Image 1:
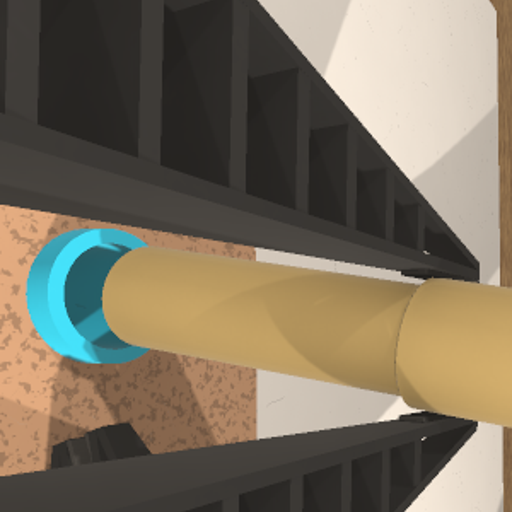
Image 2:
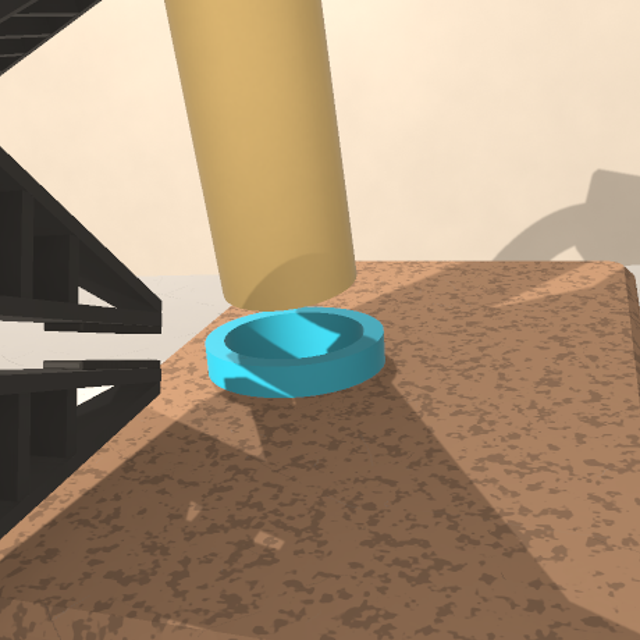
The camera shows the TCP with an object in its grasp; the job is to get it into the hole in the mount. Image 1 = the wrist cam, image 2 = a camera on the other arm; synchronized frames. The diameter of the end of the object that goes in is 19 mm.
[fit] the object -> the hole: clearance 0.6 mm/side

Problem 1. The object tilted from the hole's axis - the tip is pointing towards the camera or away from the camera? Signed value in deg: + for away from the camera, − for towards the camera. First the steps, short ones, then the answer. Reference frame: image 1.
If it were straight, the object would be seen about 45° from end-on
It's seen about 44° from end-on
Its back end leans 45 - 44 = 1° towards the camera, so its tip points away from the camera
So: +1
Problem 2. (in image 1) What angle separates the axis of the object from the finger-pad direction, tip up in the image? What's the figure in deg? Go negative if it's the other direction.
+8
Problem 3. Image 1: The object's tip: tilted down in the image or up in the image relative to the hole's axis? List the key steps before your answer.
Tip at (150, 296)
50 mm back along its center line: (392, 337)
If it were straight, that would be at (399, 298)
The difference has a component of 38.0 px down in the image
At about 5.89 px/mm, that's 38.0 / 5.89 = 6.5 mm
Its back end leans asin(6.5 / 50) = 7° that way, so its tip points up in the image
So: Up
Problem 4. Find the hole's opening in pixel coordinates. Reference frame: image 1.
(116, 296)
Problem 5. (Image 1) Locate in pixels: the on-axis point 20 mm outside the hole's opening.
(207, 297)
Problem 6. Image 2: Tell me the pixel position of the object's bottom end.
(289, 282)
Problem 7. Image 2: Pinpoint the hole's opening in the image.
(293, 334)
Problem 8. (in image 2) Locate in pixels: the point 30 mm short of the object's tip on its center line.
(253, 64)
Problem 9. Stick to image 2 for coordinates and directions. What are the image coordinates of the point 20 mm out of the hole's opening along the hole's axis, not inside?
(282, 195)
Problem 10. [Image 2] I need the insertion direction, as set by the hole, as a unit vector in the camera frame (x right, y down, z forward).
[0.09, 0.94, 0.32]
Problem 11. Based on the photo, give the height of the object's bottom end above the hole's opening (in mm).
7.7 mm
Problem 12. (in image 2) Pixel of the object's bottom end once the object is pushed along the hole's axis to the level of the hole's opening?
(293, 333)
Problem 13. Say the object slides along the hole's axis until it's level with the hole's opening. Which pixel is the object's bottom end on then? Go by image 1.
(116, 296)
